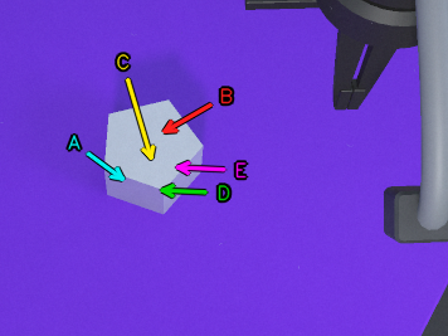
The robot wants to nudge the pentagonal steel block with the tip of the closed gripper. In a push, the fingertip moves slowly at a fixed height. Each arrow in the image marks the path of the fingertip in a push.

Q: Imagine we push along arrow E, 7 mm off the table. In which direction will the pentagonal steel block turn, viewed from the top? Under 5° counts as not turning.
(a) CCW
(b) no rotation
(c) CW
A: b
